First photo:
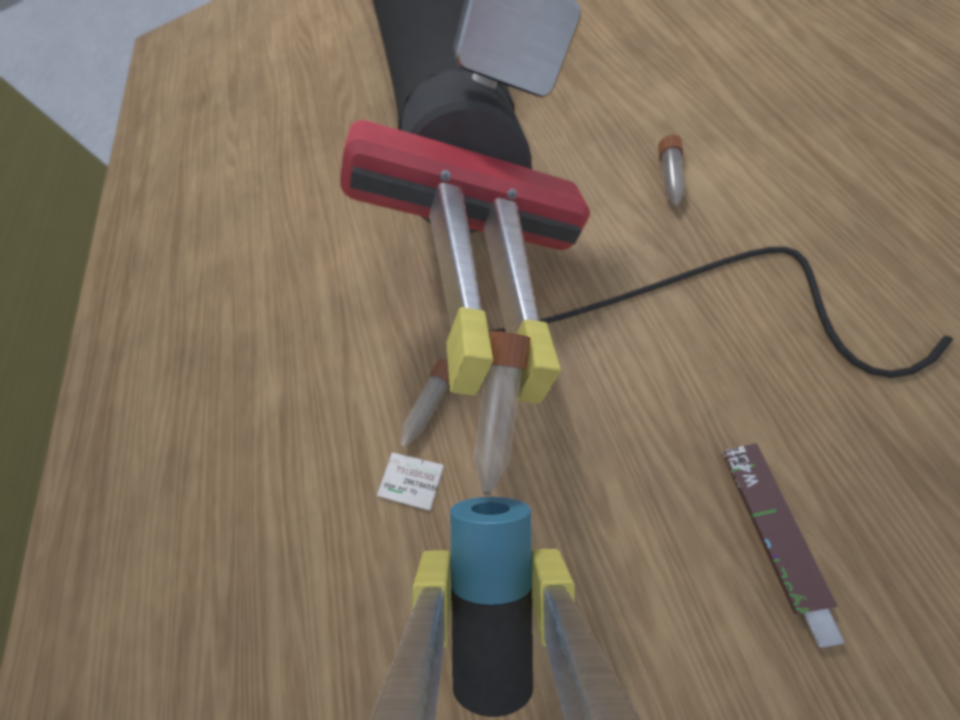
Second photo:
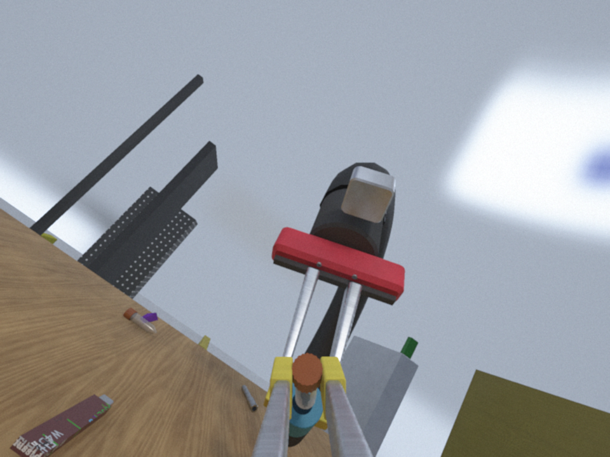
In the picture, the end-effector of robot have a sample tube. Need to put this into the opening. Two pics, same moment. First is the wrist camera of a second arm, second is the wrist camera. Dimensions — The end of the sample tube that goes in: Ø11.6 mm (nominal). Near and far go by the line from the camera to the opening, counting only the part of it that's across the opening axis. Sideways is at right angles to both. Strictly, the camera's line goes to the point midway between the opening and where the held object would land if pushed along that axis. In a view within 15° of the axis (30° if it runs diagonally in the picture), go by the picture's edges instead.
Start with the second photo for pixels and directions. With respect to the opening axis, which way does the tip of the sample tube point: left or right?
right
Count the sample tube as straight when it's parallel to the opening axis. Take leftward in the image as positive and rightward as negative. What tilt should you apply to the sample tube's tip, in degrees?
8°
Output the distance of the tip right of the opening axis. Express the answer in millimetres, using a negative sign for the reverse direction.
1.4
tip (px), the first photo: (486, 493)
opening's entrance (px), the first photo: (490, 508)
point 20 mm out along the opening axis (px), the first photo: (489, 446)
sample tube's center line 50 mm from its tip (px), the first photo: (508, 341)
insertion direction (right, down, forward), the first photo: [0.01, 1.00, 0.00]
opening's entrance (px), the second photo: (302, 402)
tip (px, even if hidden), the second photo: (305, 403)
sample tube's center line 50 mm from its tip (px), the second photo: (307, 370)
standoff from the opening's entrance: 4.5 mm
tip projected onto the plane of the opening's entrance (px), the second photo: (303, 405)
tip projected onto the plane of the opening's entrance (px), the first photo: (486, 507)
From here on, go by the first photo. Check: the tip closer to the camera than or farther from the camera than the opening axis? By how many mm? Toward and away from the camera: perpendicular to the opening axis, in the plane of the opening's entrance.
farther, 1.1 mm
